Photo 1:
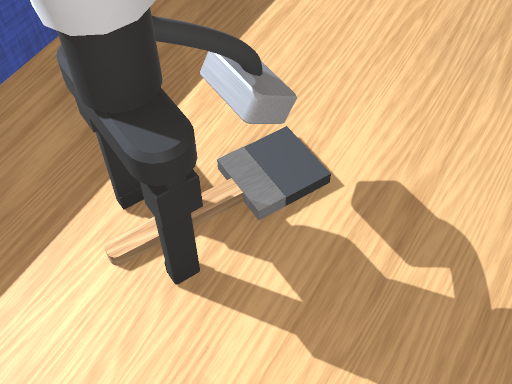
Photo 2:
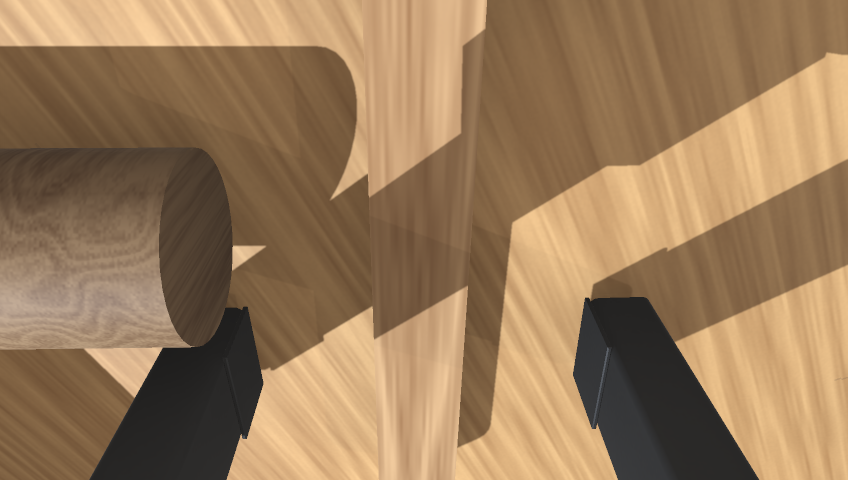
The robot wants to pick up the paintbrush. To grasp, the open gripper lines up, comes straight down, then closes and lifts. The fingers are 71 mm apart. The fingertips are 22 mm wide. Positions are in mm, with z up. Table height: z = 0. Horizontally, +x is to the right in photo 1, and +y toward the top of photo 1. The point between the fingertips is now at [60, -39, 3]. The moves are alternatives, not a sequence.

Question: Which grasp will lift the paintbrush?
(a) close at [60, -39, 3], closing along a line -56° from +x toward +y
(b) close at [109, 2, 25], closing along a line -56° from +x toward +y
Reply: (a)
